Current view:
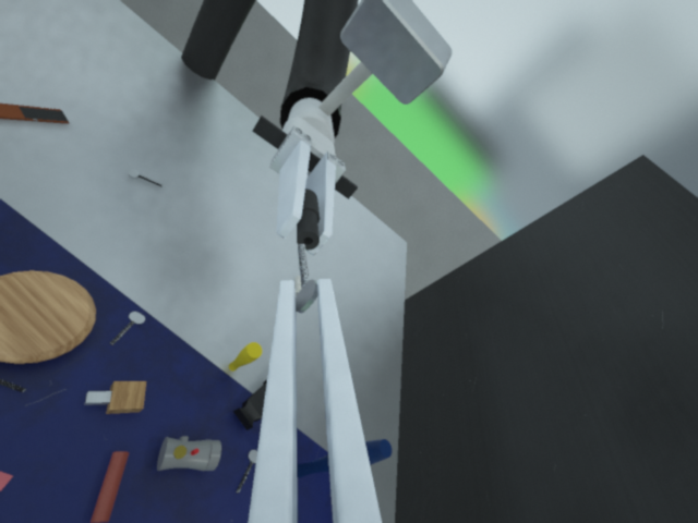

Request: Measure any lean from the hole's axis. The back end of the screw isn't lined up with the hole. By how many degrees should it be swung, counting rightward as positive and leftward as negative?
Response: -3°

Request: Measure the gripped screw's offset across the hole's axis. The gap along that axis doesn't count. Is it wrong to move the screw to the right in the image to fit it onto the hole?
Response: No

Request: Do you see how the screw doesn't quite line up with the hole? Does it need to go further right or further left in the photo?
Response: It needs to go further right.

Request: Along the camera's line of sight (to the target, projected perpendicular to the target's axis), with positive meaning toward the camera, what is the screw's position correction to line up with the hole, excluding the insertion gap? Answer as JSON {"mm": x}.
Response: {"mm": -2}
